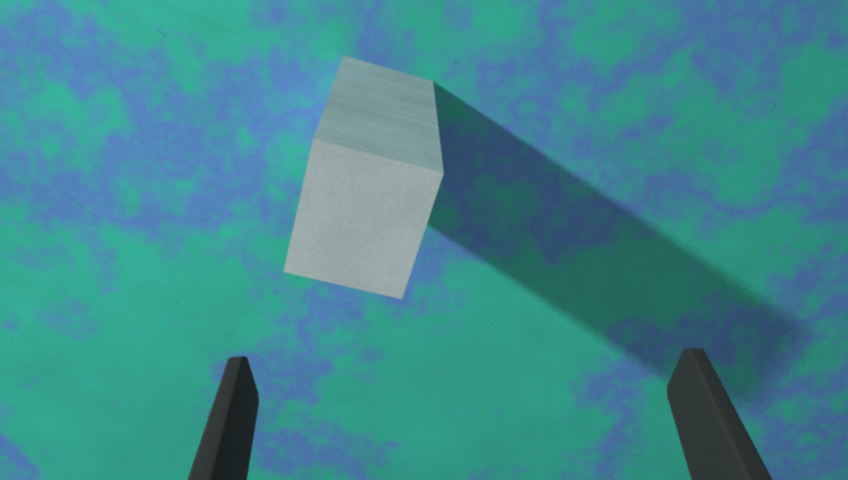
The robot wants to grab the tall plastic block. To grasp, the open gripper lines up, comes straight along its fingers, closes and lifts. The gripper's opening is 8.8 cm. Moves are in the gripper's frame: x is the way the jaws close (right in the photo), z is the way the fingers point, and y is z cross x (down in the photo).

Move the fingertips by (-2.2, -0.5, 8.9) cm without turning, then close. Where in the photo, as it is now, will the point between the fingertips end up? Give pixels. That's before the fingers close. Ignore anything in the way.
(374, 115)

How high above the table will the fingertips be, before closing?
5.0 cm

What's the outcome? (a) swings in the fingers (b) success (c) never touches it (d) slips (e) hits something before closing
b

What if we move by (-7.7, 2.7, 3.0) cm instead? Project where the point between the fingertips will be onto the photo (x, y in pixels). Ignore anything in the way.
(167, 341)
